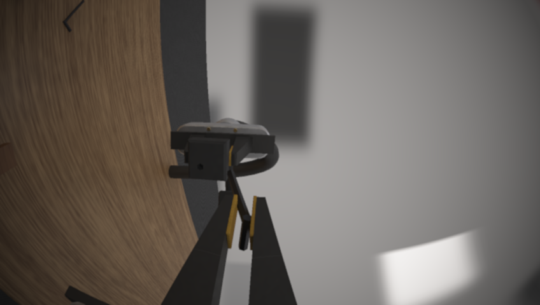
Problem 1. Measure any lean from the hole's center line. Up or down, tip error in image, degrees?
Up 10°
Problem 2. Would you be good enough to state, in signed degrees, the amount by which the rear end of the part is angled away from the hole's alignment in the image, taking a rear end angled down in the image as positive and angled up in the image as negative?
+10°
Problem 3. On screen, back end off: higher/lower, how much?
Lower, 10°
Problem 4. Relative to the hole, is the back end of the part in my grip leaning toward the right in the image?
Yes
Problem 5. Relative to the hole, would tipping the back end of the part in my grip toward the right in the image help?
No
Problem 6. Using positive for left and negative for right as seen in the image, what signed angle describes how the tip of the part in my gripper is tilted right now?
17°
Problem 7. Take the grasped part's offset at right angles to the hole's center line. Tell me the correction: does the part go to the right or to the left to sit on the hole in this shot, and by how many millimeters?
To the left, 28.6 millimeters
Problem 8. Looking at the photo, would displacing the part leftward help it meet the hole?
Yes
